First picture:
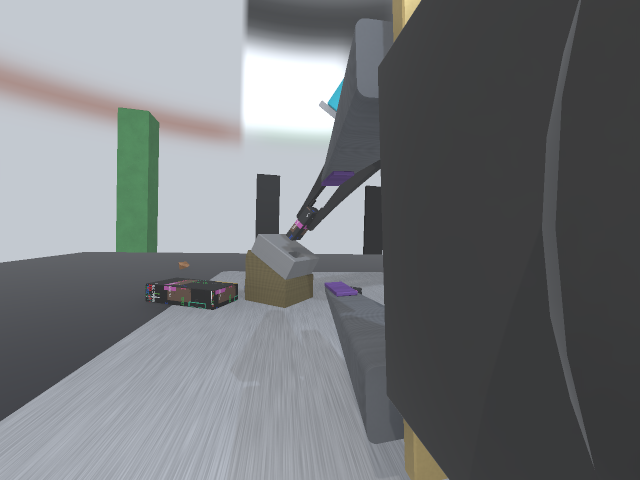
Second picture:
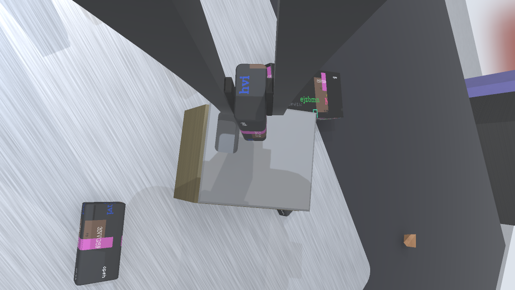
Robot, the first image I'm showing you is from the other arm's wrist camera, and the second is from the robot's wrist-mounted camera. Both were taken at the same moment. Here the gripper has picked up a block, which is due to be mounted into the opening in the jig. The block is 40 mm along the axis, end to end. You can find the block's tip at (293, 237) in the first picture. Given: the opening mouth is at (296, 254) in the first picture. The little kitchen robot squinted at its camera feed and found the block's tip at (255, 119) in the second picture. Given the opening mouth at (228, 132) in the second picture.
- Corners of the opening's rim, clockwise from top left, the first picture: (287, 252), (298, 251), (305, 256), (294, 258)
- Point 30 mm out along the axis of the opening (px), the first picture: (308, 231)
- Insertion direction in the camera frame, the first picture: [-0.44, 0.86, 0.25]
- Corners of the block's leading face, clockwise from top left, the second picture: (245, 100), (266, 100), (265, 140), (244, 139)
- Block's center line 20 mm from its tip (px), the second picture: (253, 108)
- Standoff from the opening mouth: 16.2 mm
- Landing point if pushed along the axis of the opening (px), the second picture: (249, 125)
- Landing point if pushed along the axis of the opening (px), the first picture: (287, 249)

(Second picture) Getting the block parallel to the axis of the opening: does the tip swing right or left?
Left

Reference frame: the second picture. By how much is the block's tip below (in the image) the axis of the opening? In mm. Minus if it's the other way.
-3.7

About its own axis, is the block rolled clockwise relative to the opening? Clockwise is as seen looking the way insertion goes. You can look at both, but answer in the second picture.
No

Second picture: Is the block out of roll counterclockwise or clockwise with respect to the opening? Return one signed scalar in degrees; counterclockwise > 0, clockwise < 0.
4

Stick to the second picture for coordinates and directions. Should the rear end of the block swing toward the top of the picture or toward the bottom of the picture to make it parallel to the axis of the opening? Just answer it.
Down

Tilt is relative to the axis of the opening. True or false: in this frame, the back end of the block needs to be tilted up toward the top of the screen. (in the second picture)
False

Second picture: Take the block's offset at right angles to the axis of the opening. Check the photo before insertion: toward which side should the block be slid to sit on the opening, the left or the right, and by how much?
The left, 11.4 mm

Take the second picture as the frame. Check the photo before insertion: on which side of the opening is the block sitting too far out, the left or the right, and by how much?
The right, 11.4 mm

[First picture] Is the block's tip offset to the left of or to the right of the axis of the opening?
Left

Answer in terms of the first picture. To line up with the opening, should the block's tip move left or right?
Right

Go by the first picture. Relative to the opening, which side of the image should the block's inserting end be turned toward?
Right

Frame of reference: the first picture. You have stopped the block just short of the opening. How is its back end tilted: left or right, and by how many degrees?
Right, 11°
